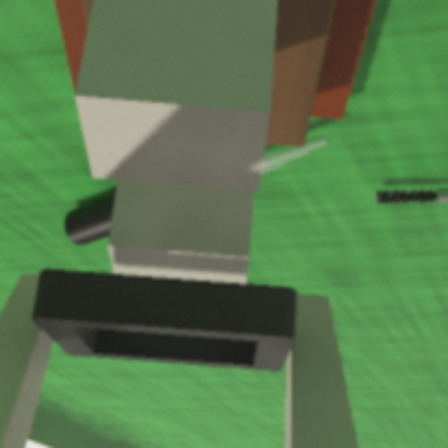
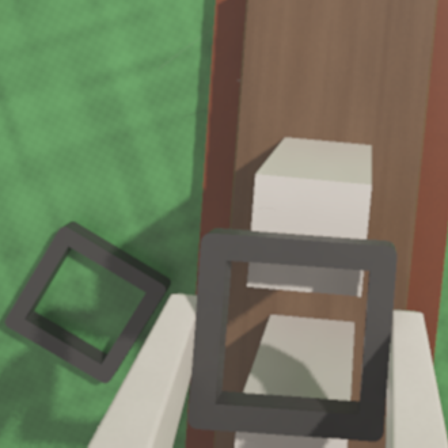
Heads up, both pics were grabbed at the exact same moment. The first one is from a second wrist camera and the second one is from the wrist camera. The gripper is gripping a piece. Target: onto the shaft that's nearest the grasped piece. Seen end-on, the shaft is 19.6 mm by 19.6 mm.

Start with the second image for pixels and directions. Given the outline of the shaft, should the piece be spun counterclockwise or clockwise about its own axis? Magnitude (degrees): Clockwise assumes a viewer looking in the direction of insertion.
clockwise, 1°
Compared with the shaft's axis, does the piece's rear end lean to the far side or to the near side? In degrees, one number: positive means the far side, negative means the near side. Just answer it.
-6
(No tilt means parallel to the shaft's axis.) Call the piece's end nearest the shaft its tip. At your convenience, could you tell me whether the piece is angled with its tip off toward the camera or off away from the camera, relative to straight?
Away
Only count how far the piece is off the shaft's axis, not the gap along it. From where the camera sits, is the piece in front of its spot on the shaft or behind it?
behind
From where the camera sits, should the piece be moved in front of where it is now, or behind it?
in front
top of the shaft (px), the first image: (179, 274)
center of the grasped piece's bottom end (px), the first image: (174, 302)
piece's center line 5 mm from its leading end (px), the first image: (170, 341)
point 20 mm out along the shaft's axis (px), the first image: (163, 417)
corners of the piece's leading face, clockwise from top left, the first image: (37, 266), (298, 286), (283, 330), (75, 314)
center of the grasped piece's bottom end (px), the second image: (295, 327)
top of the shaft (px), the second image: (308, 235)
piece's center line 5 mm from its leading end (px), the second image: (293, 336)
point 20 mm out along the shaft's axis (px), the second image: (297, 272)
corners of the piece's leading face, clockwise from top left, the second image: (209, 227), (396, 241), (382, 427), (195, 413)
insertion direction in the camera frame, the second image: [0.01, -0.12, 0.99]
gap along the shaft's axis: 8.1 mm
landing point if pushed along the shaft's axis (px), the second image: (300, 309)
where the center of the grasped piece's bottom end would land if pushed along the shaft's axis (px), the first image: (181, 243)
